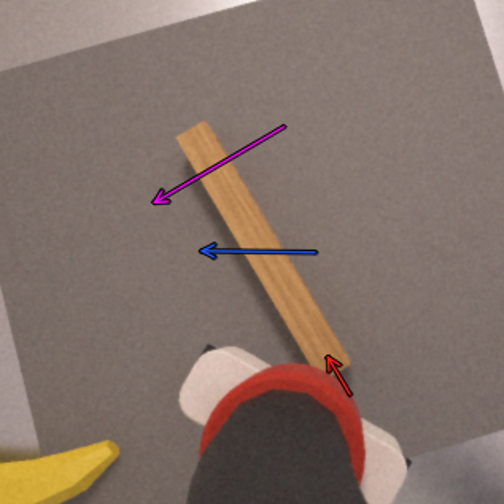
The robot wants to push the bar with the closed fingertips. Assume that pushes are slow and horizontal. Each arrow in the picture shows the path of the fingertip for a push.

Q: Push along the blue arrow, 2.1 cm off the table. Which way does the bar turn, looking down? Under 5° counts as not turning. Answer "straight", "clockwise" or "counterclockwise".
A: clockwise
